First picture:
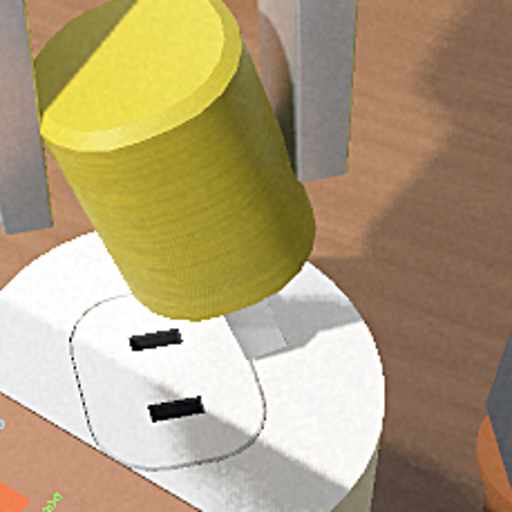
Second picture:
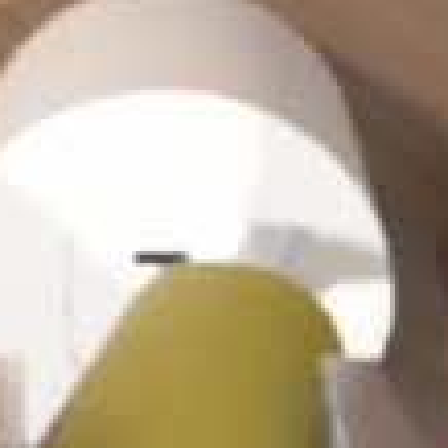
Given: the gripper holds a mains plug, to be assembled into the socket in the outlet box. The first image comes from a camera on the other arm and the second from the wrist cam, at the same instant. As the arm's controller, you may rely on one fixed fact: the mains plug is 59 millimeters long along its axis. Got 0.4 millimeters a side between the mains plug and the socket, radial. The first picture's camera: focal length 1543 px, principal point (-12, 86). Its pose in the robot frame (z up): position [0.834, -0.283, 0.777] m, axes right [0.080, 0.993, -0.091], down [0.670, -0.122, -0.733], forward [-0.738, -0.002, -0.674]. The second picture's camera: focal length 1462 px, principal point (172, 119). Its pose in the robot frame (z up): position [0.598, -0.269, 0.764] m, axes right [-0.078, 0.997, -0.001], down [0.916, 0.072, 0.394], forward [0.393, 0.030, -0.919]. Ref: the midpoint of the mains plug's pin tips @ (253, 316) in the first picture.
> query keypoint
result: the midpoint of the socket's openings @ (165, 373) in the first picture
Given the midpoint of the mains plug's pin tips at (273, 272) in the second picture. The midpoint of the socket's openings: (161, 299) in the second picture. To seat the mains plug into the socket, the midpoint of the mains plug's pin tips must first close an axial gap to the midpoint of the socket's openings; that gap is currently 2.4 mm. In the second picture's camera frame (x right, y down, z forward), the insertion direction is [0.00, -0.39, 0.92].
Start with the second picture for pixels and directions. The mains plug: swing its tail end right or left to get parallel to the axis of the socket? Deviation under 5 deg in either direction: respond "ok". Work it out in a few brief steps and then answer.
Tip at (273, 272)
30 mm back along its center line: (209, 399)
If it were straight, that would be at (289, 402)
The difference has a component of 79.2 px left
At about 8.81 px/mm, that's 79.2 / 8.81 = 9.0 mm
Its tail end leans asin(9.0 / 30) = 17° that way, so its tip points right
=> right

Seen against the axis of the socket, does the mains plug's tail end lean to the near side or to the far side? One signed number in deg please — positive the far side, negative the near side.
0

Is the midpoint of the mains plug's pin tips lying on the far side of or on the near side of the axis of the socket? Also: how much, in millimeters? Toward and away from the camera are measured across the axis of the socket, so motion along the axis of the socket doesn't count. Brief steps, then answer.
The second picture: tip at (273, 272), socket at (161, 299)
The first picture: tip at (253, 316), socket at (165, 373)
Let g be the gap along the axis, d the offset away from the second picture's camera, and s the offset to the right in the second picture
s ≈ 15.0 mm
In the second picture it looks -3.7 mm out along the axis: 0.5 g + 0.86 d - 0.06 s = -3.7
In the first picture it looks 8.3 mm out along the axis: 0.6 g - 0.77 d + 0.22 s = 8.3
Solving: g = 2.4 mm, d = -4.6 mm
=> near side, 4.6 mm
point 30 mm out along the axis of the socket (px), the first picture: (162, 236)
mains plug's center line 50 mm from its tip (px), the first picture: (149, 104)
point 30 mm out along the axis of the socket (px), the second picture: (159, 430)
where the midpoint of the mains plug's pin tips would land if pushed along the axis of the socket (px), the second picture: (271, 263)
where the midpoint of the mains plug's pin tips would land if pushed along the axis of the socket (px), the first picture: (253, 326)
